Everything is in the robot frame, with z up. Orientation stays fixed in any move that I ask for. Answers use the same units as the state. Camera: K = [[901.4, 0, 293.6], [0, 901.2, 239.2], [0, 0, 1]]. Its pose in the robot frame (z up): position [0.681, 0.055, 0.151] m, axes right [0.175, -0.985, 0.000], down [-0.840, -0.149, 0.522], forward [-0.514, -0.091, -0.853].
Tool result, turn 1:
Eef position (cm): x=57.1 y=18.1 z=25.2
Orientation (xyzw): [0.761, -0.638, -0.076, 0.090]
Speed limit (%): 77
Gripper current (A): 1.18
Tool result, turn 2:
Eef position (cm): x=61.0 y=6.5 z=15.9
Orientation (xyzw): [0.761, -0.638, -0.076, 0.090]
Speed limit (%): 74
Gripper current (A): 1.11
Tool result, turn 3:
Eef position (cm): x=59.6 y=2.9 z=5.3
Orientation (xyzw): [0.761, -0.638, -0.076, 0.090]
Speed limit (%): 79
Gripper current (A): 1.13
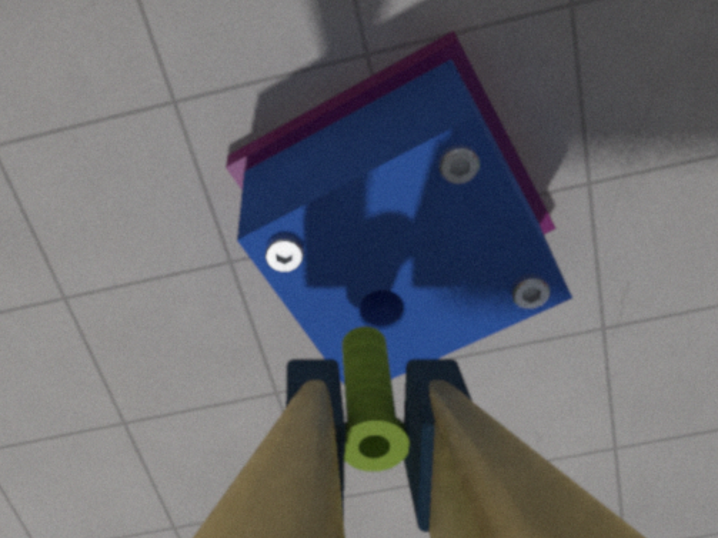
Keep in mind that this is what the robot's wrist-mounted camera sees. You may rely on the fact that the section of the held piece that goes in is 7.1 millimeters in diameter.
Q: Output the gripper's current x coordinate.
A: 59.6

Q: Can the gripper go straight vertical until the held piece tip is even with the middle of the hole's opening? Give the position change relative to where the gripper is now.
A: x=0.0 y=0.0 z=-0.9
